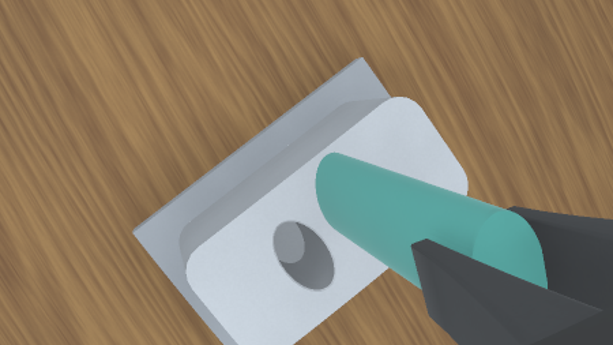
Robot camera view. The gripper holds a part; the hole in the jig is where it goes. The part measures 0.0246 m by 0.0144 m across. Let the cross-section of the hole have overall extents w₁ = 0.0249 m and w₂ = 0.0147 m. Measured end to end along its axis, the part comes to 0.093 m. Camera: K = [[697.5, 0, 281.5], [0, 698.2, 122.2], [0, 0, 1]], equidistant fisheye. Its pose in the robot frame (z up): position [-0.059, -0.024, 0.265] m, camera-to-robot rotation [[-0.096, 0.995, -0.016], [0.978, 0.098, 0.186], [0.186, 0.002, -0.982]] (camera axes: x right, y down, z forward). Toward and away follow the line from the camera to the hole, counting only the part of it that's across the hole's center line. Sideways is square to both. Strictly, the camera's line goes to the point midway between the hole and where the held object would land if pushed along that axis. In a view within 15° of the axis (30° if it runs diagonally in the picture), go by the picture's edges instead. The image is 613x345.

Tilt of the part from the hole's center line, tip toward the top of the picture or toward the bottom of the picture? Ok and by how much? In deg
up, 2 deg
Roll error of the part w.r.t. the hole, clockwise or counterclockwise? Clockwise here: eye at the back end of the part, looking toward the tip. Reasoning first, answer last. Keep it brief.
Across its tip, its midline runs from [330, 153] to [351, 232]
Matched to the hole, that would run from [317, 160] to [364, 225]
So it's rolled about 21° clockwise
Answer: clockwise
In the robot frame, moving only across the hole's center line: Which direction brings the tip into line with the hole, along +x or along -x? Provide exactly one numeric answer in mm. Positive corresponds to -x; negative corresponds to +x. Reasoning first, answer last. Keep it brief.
Move toward the bottom of the picture ≈ 21.4 mm, along [0.90, -0.44, 0.00]
Move to the far side ≈ 4.3 mm, along [0.44, 0.90, 0.00]
x: 21.4 × 0.9 + 4.3 × 0.44 = 21.2 mm
Answer: -21.2
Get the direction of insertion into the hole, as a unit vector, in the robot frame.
[0.00, 0.00, -1.00]
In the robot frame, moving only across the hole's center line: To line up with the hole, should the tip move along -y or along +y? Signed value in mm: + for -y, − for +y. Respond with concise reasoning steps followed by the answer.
Move toward the bottom of the picture ≈ 21.4 mm, along [0.90, -0.44, 0.00]
Move to the far side ≈ 4.3 mm, along [0.44, 0.90, 0.00]
y: 21.4 × -0.44 + 4.3 × 0.9 = -5.5 mm
Answer: 5.5
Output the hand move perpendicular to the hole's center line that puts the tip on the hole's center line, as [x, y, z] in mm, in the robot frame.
[21.1, -5.6, 0.0]
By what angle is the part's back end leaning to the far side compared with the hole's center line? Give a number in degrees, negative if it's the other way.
4
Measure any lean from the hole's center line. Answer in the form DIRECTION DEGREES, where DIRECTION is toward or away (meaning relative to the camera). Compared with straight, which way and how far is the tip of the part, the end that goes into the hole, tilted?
toward 4
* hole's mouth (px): [304, 256]
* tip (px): [341, 193]
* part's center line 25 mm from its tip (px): [371, 209]
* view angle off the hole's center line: 17 deg
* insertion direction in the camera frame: [-0.19, 0.00, 0.98]
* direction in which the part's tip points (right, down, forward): [-0.22, -0.06, 0.97]
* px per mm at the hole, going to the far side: 3.1
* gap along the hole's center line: 13.2 mm
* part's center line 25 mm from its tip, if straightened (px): [367, 203]
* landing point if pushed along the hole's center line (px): [329, 189]
